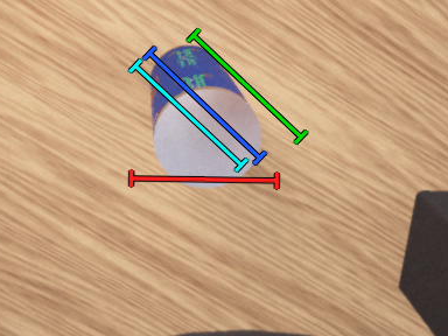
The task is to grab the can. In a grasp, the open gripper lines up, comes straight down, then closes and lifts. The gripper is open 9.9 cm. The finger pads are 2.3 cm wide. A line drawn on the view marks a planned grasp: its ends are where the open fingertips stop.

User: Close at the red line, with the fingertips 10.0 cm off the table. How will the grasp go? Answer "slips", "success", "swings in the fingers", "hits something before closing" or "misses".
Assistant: slips
